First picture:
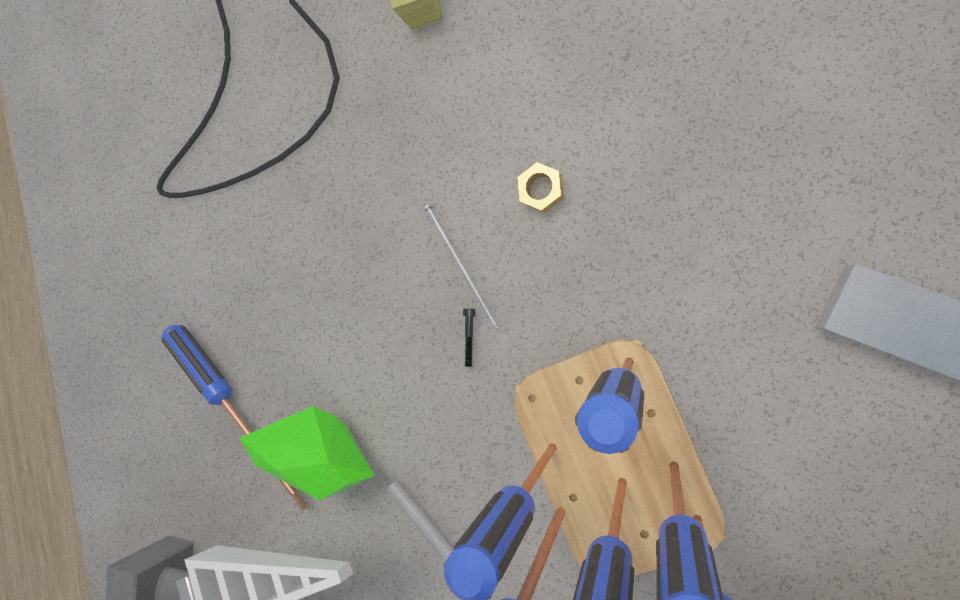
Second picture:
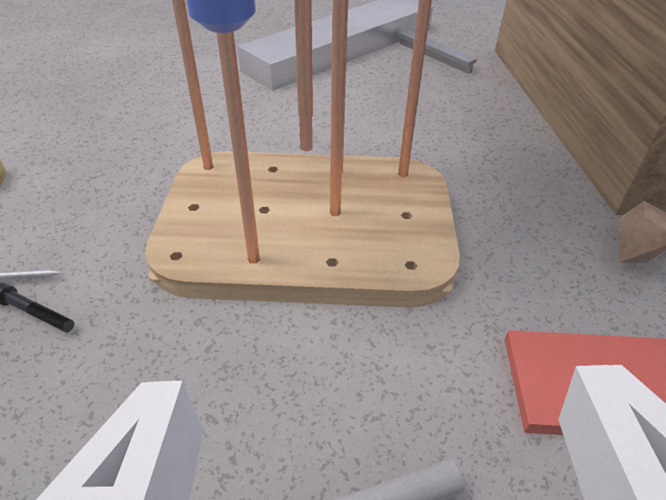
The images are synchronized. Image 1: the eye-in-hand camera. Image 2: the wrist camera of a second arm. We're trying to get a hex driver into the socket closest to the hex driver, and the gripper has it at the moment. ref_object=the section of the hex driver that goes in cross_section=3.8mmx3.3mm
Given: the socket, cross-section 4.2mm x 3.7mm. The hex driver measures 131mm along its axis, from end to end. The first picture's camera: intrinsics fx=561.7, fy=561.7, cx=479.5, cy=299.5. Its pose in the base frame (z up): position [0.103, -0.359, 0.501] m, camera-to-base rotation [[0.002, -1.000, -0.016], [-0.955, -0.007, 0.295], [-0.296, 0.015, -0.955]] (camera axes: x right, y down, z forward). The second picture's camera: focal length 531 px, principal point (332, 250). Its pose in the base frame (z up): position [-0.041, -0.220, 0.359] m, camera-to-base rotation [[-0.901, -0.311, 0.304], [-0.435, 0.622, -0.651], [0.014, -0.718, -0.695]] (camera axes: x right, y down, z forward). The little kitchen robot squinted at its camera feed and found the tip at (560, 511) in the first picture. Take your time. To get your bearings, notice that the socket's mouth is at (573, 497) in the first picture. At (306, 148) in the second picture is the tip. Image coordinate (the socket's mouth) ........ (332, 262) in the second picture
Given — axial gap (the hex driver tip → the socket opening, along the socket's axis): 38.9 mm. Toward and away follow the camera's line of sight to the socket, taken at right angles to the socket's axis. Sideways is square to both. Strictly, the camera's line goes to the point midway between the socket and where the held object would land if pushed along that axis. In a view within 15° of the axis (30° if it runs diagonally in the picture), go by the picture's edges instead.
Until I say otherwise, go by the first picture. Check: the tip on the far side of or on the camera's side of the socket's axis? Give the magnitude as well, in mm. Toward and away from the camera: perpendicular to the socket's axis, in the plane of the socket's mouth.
camera's side, 7.9 mm

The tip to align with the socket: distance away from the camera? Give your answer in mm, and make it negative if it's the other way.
7.9

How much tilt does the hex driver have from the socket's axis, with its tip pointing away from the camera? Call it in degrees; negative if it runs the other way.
0.0

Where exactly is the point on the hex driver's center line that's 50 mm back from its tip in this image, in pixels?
(535, 571)

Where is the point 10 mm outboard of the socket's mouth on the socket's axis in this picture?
(570, 505)

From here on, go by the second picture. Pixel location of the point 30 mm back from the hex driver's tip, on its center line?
(303, 35)

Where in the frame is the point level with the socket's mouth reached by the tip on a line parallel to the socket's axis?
(309, 253)

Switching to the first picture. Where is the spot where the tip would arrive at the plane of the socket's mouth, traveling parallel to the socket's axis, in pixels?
(574, 479)

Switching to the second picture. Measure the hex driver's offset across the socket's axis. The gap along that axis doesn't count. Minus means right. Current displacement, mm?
7.2 mm

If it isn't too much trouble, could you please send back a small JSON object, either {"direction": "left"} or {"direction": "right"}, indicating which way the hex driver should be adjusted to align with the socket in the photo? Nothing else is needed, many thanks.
{"direction": "right"}
